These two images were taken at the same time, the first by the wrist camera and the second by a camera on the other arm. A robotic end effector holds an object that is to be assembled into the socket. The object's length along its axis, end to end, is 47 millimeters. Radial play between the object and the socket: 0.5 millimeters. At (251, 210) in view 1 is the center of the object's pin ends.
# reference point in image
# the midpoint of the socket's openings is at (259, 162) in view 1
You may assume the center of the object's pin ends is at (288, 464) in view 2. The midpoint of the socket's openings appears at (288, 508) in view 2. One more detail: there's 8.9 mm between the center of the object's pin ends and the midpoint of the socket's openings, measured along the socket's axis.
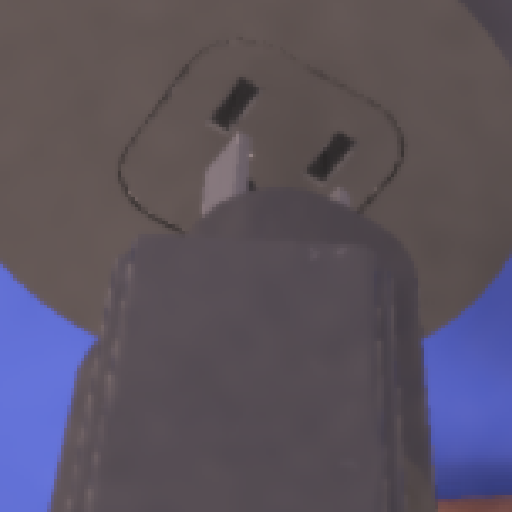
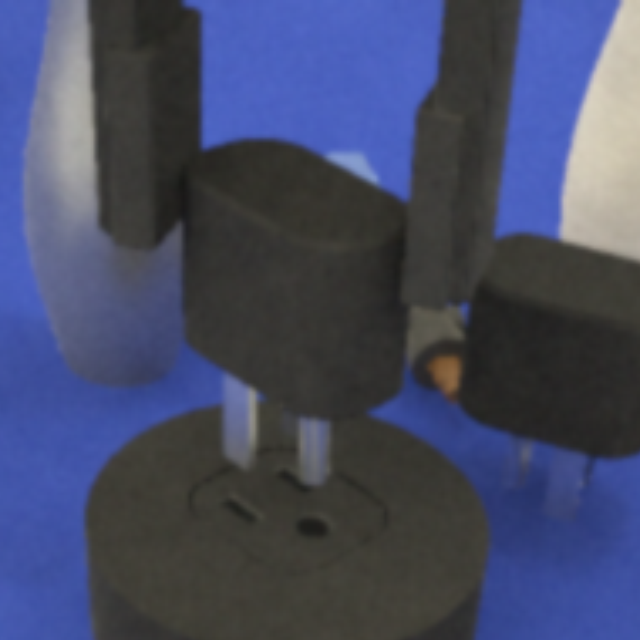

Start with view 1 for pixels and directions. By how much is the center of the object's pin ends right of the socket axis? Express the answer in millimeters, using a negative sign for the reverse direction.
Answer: 0
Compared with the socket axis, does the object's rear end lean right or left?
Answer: Right
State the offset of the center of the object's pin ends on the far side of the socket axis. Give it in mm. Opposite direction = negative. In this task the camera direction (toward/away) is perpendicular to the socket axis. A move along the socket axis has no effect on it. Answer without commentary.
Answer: 0
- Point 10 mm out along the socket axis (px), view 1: (248, 219)
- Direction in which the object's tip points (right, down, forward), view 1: [-0.01, -0.49, 0.87]
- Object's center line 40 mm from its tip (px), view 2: (297, 234)
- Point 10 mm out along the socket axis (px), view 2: (291, 460)
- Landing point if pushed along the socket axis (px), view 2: (286, 507)
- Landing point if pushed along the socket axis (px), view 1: (261, 159)
